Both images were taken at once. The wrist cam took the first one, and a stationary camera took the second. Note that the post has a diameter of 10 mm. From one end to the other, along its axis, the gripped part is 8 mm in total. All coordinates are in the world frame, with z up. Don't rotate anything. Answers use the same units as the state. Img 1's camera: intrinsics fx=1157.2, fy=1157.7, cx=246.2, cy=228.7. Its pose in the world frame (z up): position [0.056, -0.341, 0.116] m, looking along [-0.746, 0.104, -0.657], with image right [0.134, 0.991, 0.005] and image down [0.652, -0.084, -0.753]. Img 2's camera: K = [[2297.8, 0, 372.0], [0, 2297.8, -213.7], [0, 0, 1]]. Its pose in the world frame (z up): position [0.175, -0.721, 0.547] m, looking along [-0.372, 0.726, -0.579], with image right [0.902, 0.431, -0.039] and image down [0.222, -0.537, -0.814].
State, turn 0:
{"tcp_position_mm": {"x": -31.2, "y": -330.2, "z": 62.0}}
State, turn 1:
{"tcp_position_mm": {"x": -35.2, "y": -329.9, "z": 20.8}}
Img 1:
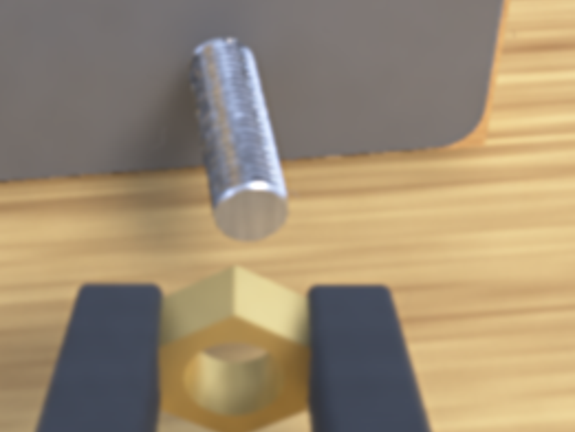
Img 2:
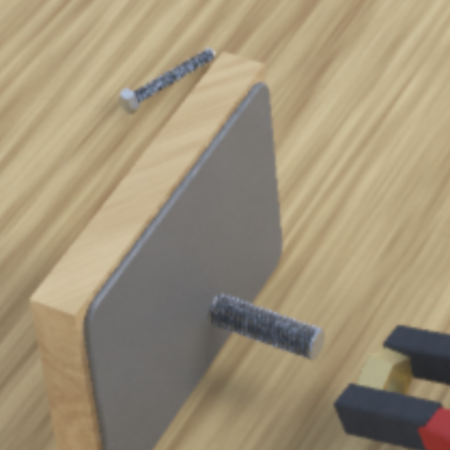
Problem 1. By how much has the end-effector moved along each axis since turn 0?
{"x": -4.0, "y": 0.3, "z": -41.2}
